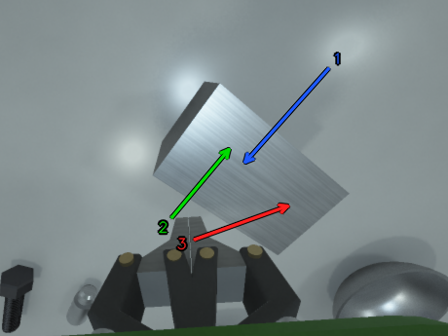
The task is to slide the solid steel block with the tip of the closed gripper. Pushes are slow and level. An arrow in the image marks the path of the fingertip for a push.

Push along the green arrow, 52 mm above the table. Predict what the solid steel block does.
It slides, and turns clockwise by about 40° (seen from above).
